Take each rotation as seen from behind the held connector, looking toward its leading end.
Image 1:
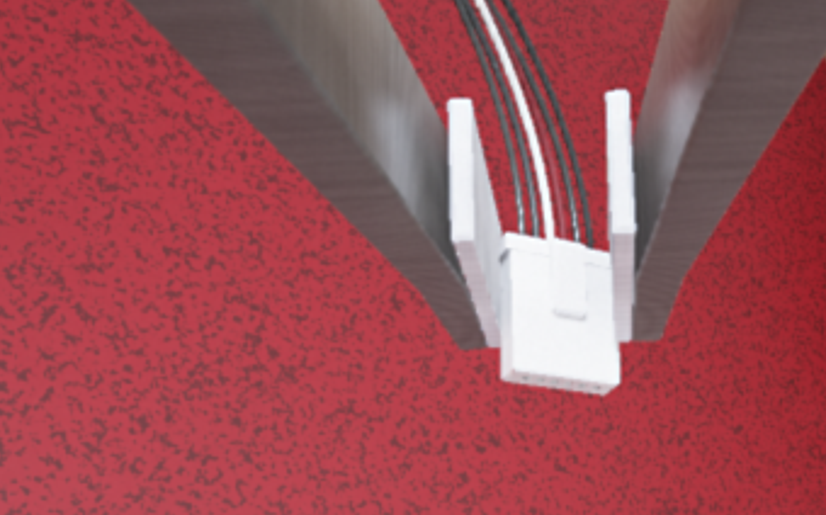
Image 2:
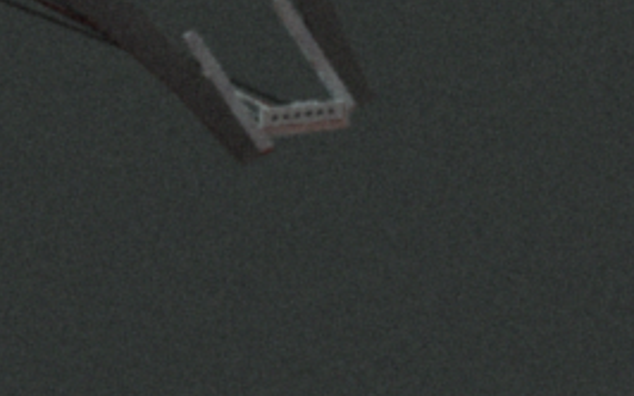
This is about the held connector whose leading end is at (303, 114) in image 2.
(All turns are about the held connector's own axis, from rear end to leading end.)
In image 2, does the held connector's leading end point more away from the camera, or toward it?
toward
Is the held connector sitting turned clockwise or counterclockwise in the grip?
counterclockwise
